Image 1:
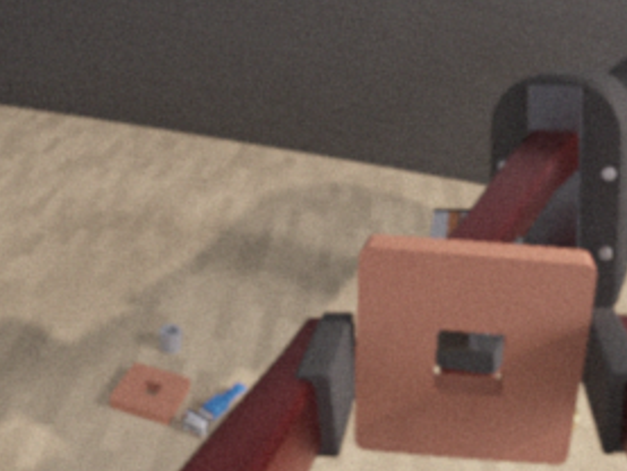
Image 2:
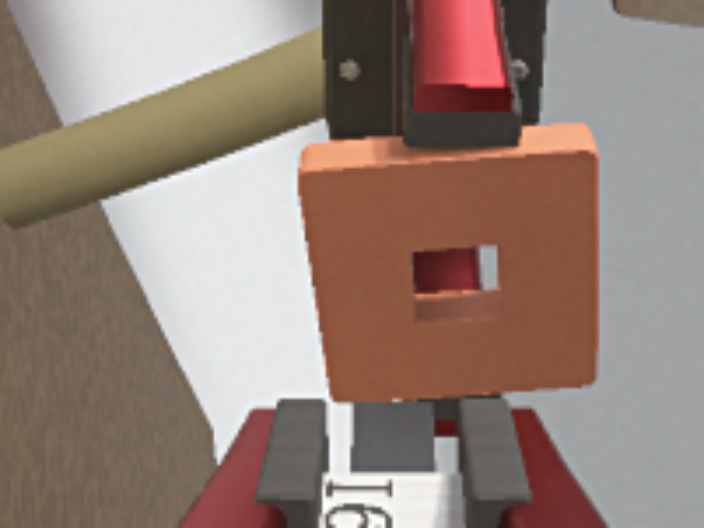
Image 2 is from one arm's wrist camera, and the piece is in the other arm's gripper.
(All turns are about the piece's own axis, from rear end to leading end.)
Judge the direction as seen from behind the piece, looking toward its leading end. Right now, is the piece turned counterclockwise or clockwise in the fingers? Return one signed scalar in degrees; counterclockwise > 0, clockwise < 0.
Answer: -5
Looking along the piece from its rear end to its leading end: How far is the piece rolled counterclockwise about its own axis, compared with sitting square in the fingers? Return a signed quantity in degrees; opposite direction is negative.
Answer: -5
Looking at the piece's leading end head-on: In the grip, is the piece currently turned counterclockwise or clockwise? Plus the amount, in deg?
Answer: 5 degrees counterclockwise
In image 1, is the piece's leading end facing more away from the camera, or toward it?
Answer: Away
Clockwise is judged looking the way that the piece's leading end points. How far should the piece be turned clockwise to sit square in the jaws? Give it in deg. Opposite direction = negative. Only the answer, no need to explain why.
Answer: -5
